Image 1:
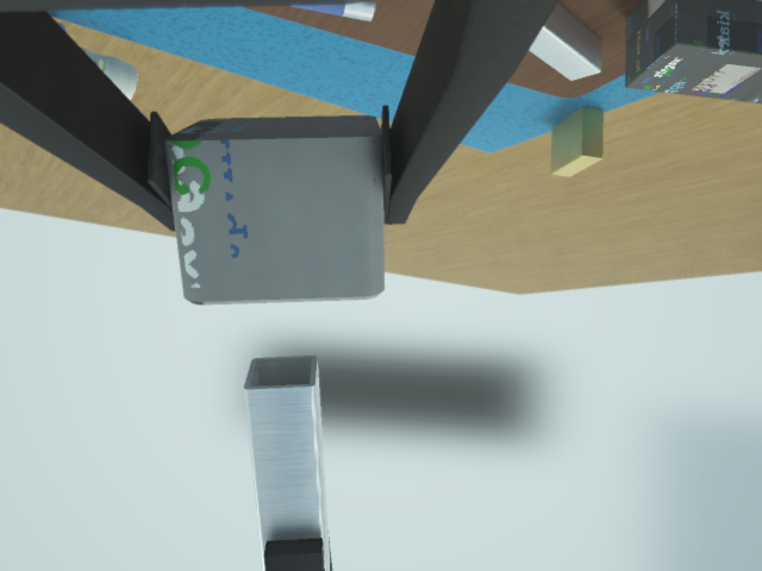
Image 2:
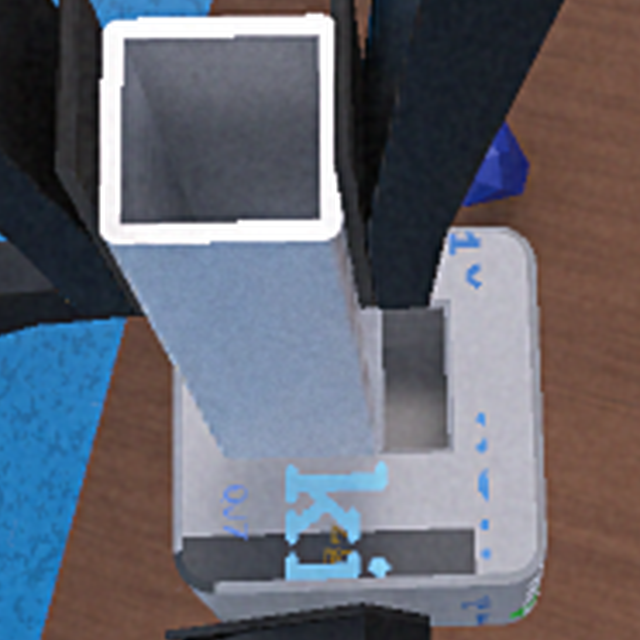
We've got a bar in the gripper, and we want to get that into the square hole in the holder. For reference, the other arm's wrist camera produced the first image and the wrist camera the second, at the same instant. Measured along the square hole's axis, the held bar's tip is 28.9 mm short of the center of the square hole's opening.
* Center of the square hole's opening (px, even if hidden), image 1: (304, 269)
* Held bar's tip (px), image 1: (282, 371)
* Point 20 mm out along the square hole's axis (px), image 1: (308, 332)
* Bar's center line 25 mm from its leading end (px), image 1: (288, 445)
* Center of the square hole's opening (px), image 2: (373, 377)
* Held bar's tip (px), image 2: (301, 378)
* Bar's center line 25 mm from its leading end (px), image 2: (282, 317)
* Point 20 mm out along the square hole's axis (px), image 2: (364, 336)
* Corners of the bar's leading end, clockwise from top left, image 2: (220, 302), (381, 298), (384, 455), (220, 459)
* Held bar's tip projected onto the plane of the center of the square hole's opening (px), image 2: (320, 433)
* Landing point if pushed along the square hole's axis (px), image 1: (275, 278)
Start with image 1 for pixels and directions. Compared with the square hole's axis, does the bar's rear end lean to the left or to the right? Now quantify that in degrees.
0°
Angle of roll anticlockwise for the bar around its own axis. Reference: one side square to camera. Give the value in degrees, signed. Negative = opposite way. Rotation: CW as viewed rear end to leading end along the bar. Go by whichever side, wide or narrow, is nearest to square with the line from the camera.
7
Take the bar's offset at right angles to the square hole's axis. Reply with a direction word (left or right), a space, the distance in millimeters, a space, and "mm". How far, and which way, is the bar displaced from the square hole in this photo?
left 8 mm
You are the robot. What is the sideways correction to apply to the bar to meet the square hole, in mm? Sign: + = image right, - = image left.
+8 mm
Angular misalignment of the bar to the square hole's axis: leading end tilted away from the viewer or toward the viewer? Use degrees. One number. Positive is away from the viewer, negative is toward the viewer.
0
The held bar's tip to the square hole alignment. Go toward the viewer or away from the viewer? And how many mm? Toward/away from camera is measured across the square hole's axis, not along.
7 mm away
